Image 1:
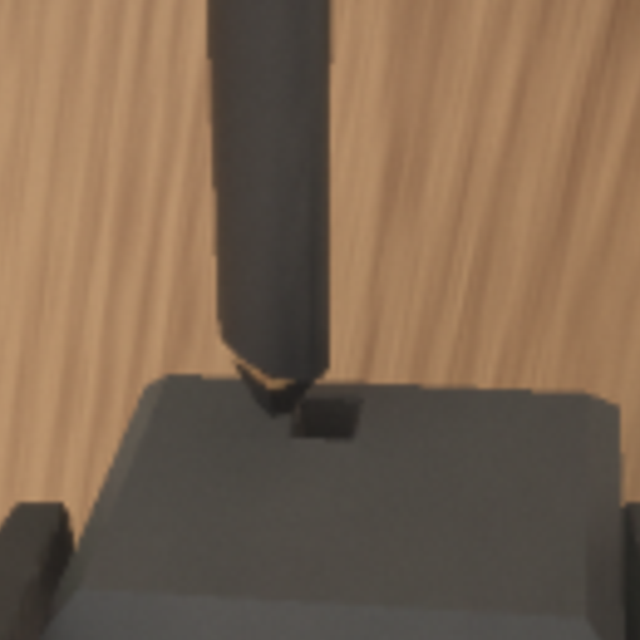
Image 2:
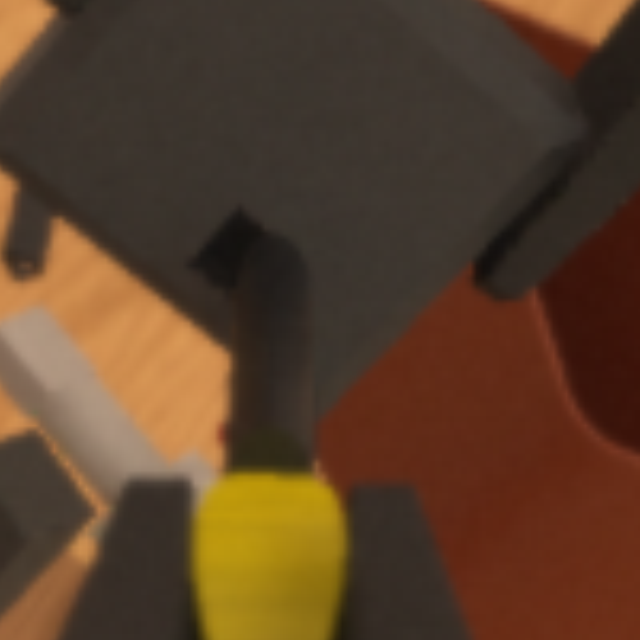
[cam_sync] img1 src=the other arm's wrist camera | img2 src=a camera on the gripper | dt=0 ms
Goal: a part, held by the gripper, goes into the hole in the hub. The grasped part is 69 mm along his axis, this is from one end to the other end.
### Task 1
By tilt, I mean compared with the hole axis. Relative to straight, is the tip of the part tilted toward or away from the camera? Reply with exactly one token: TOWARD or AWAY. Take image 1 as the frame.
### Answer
AWAY

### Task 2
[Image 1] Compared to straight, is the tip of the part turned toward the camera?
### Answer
No

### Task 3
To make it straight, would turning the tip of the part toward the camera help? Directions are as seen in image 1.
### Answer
Yes

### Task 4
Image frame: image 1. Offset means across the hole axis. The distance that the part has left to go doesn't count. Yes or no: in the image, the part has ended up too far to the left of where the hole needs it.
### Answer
Yes

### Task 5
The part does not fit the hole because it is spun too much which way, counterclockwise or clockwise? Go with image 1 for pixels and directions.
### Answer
counterclockwise

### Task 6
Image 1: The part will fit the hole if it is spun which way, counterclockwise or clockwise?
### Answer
clockwise

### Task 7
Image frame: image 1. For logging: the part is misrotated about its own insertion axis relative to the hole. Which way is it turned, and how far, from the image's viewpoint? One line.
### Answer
counterclockwise 39 degrees
